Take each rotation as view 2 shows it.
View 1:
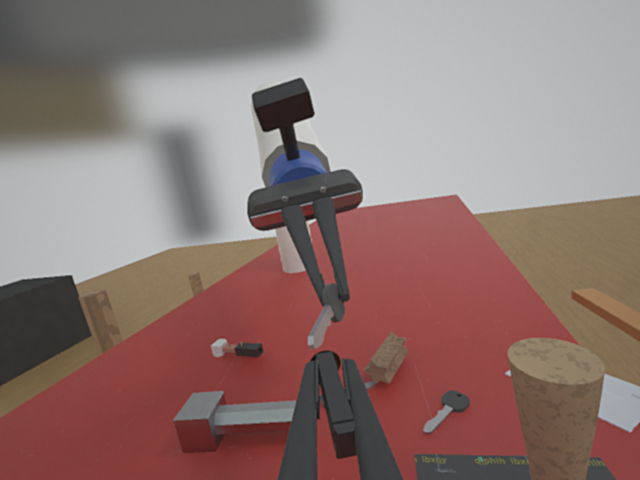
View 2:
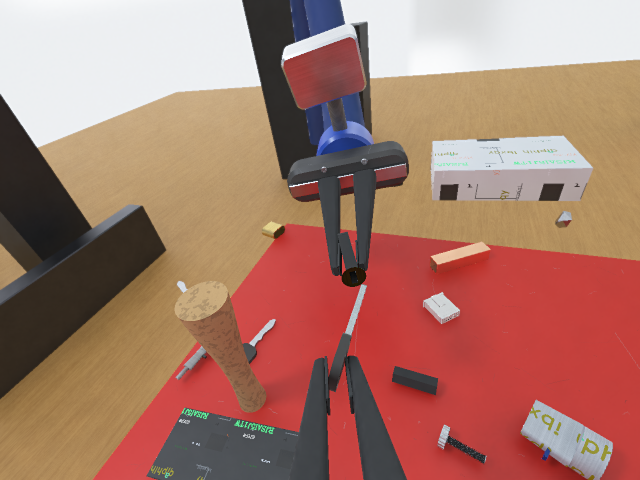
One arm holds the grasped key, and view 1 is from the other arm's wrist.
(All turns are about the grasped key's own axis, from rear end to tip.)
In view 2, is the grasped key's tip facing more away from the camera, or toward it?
away
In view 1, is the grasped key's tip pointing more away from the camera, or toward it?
toward
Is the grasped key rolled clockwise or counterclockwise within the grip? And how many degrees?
9 deg clockwise
